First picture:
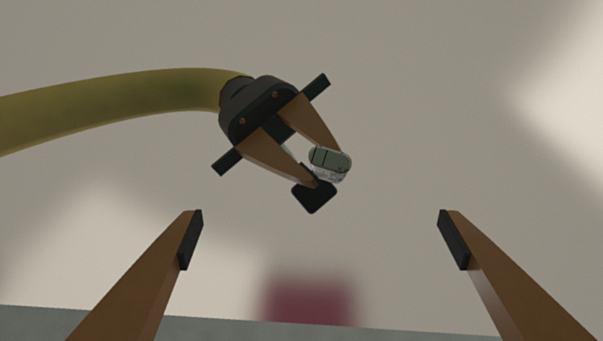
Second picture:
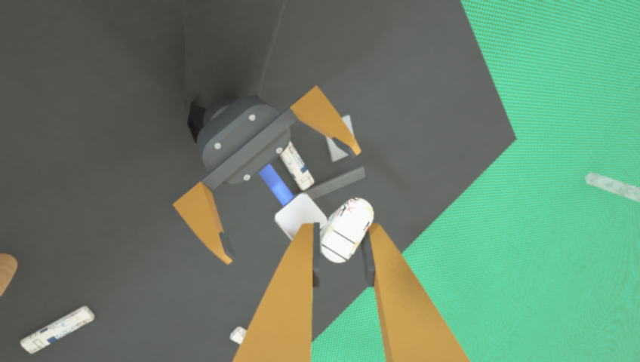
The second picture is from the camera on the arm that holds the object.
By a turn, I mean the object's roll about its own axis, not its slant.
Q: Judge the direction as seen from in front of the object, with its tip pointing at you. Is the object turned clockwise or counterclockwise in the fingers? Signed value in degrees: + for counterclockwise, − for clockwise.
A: +32
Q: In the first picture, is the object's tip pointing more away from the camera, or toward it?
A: Toward
